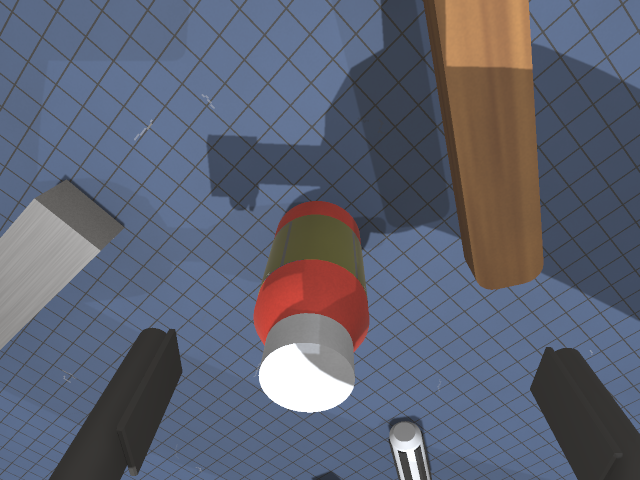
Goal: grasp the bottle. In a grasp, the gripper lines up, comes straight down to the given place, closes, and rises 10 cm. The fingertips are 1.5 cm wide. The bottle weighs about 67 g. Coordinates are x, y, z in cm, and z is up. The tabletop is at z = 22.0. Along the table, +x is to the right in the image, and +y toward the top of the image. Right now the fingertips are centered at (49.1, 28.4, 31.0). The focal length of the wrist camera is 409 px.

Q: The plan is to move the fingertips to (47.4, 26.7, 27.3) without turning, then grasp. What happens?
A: It's held firmly, and lifts cleanly.
